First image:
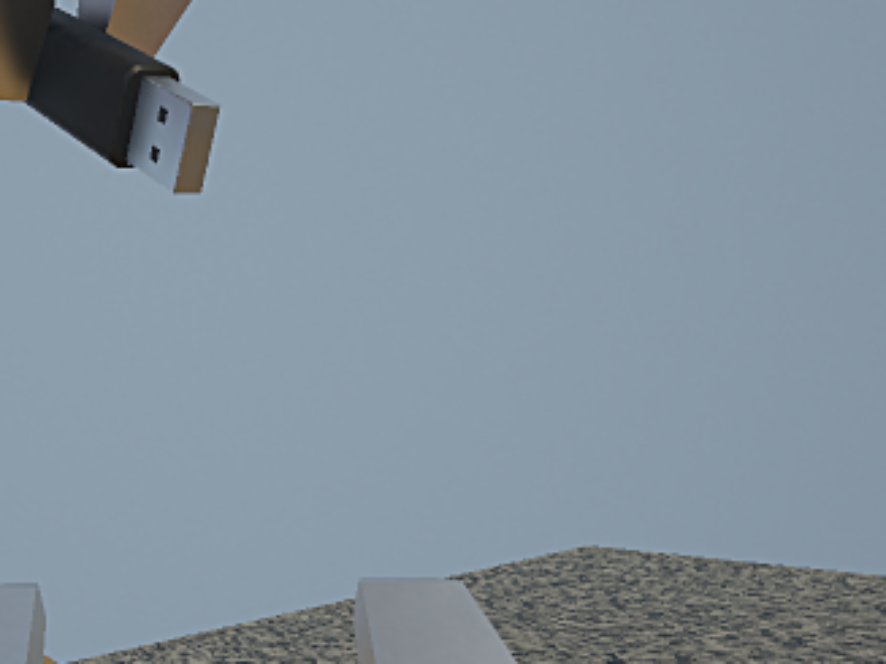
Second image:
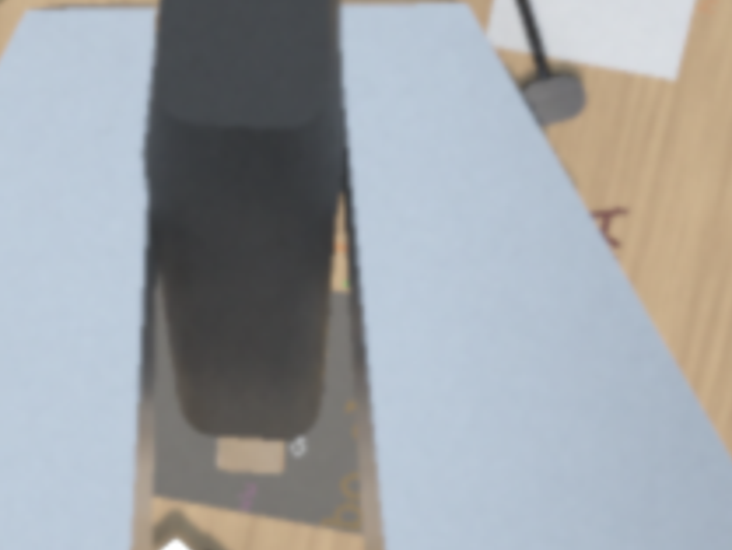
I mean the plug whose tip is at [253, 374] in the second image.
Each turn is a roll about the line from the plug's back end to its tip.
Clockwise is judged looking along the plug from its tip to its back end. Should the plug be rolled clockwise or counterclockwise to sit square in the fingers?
Clockwise
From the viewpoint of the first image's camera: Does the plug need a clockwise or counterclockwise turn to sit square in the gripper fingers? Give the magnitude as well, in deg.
Clockwise, 4°
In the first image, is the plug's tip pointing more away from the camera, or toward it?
Toward
